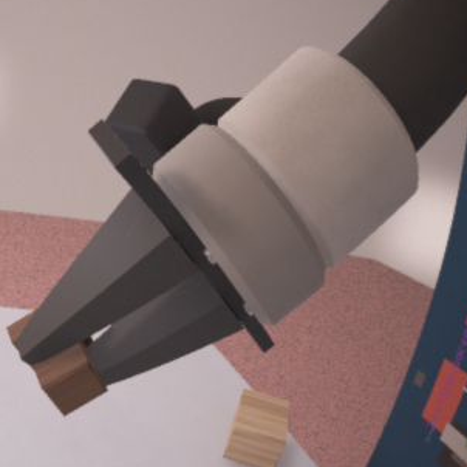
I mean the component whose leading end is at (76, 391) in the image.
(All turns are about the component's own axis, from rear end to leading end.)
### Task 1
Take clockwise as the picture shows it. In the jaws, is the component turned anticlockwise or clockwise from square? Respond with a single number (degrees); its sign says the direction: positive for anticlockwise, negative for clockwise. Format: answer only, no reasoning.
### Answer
-12.5

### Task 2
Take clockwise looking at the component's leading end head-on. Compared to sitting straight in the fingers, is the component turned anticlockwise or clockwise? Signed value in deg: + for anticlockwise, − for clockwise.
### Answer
-12.5

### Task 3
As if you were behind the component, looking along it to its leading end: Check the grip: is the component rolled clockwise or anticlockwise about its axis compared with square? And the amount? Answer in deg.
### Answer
Anticlockwise, 12.5°
